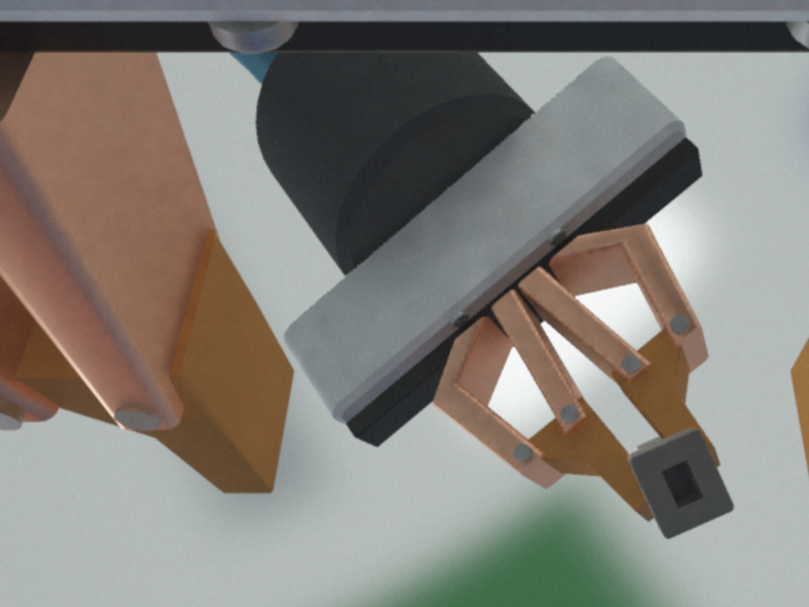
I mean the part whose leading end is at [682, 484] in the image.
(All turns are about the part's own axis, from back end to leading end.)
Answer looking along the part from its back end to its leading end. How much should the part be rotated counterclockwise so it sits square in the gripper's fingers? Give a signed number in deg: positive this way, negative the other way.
-15
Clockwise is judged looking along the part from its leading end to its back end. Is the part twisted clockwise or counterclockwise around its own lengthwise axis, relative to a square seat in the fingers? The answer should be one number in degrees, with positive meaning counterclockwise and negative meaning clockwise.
-15
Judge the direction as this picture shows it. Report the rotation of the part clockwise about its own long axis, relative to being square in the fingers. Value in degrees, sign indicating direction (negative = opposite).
15
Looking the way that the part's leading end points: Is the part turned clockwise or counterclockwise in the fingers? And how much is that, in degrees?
15 degrees counterclockwise
